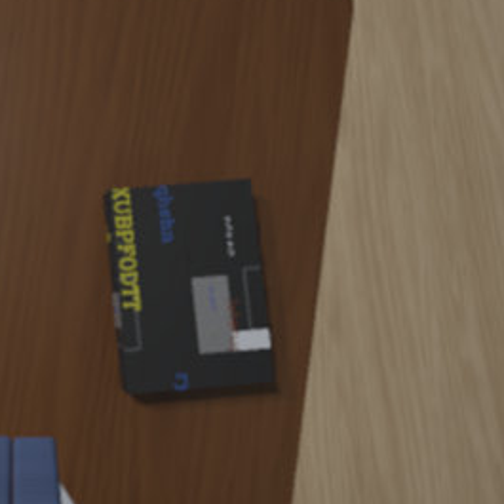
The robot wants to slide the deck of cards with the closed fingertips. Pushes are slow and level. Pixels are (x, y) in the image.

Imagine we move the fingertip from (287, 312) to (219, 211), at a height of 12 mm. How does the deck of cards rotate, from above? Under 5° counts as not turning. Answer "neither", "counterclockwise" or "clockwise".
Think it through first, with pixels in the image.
In the image, it goes mostly up.
The center of mass is at (185, 285).
The push's line passes right of the center of mass.
Pushing up, right of the center of mass, turns it counterclockwise.
Answer: counterclockwise
